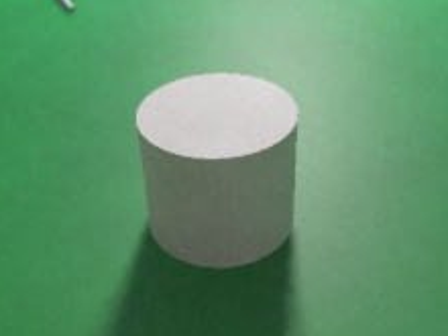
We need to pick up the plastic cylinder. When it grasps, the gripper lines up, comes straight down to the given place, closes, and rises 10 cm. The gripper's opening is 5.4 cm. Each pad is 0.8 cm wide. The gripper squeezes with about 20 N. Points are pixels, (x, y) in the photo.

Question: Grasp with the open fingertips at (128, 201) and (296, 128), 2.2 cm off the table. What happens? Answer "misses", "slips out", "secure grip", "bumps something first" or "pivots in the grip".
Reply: secure grip
